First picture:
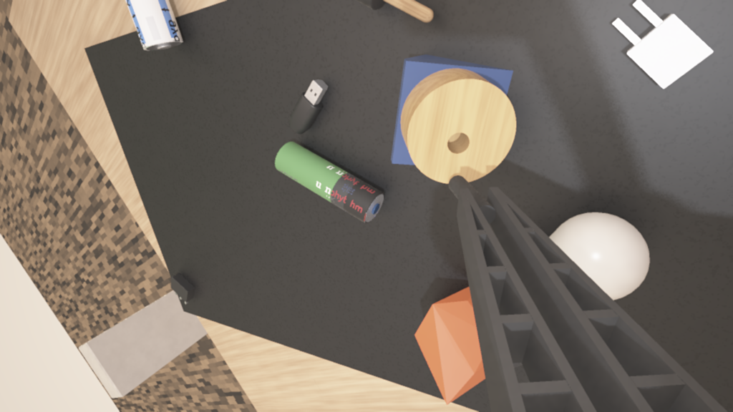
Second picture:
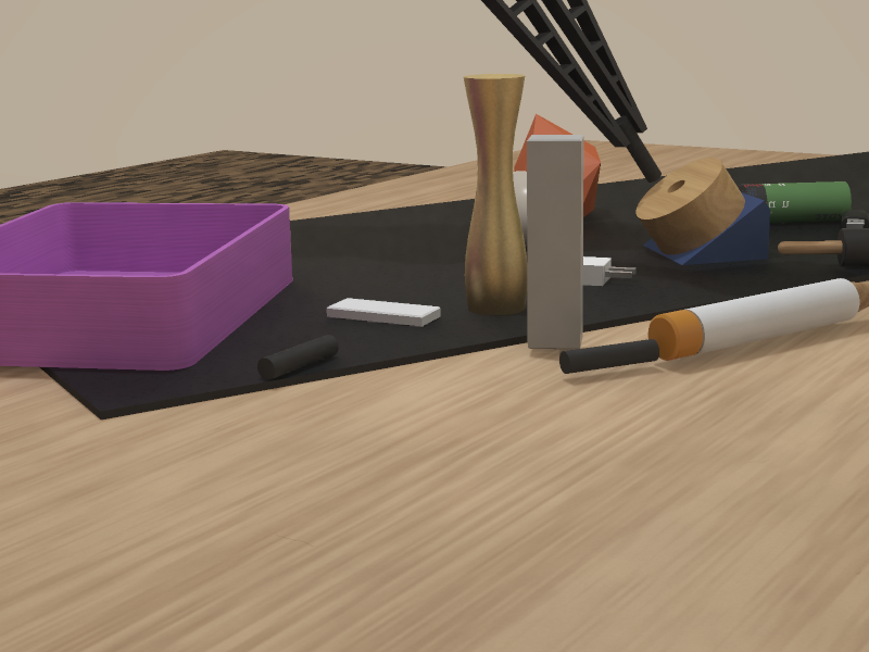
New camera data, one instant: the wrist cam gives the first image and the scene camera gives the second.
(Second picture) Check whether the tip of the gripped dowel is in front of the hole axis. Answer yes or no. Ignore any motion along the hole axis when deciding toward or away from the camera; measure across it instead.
no
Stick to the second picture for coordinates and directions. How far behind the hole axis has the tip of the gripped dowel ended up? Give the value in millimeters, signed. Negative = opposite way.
16.3
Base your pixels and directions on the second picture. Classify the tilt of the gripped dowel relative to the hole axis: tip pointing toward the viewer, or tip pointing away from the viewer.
away
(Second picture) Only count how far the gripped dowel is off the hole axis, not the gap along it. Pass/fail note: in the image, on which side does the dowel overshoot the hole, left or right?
Left
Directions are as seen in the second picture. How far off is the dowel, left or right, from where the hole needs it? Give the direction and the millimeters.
6.1 mm left
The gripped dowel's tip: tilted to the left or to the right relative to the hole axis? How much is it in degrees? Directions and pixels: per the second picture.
left, 1 degree
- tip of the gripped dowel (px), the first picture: x=457, y=183
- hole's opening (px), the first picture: x=458, y=143
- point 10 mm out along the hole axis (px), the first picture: x=464, y=152
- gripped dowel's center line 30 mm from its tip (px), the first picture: x=480, y=209
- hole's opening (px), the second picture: x=676, y=186
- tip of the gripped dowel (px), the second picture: x=654, y=177
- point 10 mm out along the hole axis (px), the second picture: x=665, y=169
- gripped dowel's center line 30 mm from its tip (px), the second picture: x=624, y=129
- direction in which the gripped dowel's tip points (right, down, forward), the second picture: [0.54, 0.71, 0.45]
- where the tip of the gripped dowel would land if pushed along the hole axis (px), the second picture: x=658, y=183
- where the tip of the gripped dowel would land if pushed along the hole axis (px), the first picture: x=454, y=179
